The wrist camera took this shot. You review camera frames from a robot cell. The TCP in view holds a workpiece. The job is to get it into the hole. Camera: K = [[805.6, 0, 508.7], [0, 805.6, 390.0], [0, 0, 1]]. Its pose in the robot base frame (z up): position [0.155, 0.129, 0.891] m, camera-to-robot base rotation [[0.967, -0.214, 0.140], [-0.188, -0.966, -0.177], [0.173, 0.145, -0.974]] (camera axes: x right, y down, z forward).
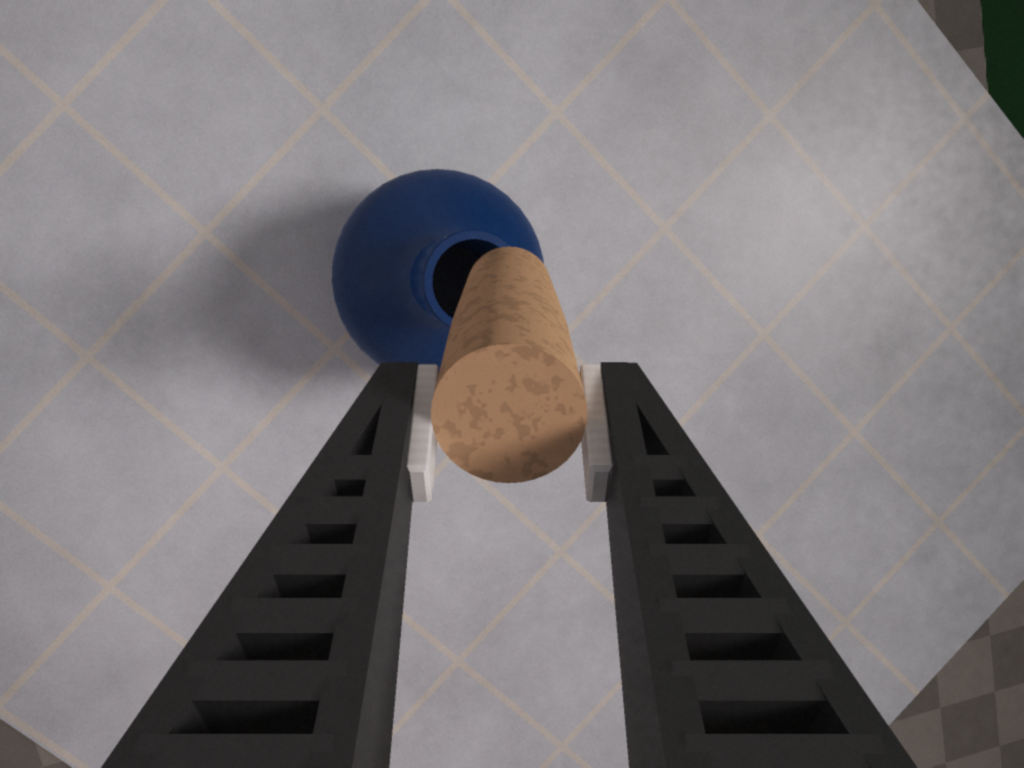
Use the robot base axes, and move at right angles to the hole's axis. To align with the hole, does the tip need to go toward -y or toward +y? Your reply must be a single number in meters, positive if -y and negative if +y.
-0.001
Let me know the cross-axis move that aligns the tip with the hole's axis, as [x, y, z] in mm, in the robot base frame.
[-0.9, 0.6, 0.0]
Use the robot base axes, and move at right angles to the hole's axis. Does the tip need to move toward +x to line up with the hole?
No
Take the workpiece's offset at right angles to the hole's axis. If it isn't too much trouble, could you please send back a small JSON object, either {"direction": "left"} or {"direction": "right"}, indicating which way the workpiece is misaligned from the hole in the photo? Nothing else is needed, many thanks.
{"direction": "right"}
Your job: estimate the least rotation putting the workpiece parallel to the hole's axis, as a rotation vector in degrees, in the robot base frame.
[-15, 13, 0]
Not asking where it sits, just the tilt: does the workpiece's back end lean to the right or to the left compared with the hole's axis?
Left
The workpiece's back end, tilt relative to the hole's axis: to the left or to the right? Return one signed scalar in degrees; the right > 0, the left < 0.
-10
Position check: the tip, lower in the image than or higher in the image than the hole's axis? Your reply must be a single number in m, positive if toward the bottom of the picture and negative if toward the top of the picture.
0.000
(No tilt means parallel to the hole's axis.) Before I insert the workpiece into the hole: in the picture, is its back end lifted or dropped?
Dropped
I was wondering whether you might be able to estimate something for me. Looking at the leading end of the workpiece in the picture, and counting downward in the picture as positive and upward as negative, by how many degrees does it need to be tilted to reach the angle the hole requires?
+17°
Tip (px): (509, 287)
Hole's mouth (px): (474, 282)
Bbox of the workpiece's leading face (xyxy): [467, 246, 551, 327]
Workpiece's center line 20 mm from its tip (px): (509, 334)
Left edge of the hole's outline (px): (432, 282)
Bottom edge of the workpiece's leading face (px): (509, 327)
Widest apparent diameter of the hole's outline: 86 px
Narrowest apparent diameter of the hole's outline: 84 px
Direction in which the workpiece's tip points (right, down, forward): [0.00, -0.43, 0.90]
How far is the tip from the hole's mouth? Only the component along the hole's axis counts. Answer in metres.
Can't tell exactly when looking along the axis: about 0.020 to 0.037 m. A look from the side would help.
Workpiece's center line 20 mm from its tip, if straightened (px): (535, 290)
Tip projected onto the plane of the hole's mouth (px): (479, 284)
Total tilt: 20°
